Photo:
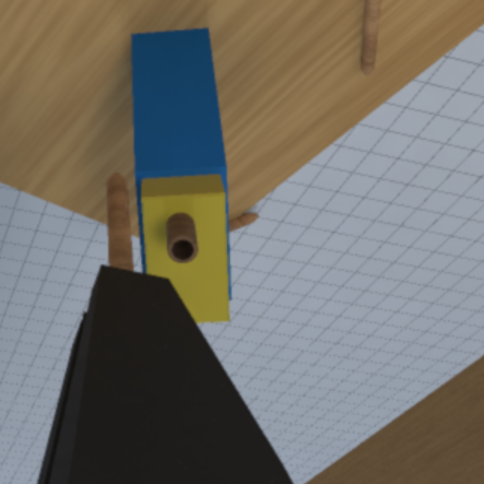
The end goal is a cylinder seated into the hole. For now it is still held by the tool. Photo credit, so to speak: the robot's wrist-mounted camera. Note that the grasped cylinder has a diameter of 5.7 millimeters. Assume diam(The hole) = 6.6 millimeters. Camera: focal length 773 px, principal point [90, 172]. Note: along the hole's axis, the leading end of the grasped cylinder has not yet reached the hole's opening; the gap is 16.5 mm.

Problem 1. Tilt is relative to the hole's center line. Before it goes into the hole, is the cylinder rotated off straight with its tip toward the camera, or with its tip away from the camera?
It's rotated with its tip toward the camera.
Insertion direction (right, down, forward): [0.07, -0.33, 0.94]
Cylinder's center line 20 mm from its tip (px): [118, 221]
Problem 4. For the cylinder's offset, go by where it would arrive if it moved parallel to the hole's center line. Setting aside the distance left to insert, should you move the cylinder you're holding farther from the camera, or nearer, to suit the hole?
Farther
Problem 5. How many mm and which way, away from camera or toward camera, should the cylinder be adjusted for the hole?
29.2 mm away from the camera.
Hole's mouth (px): [182, 249]
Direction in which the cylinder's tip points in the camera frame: [0.00, -0.55, 0.84]
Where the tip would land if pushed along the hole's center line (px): [118, 157]
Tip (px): [116, 176]
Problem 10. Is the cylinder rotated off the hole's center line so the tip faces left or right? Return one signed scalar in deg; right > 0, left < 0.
-4
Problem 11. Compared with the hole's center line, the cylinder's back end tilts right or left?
Right
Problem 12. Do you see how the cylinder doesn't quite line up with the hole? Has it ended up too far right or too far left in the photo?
It's ended up too far left.
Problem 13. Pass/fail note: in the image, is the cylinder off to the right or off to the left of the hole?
Off to the left
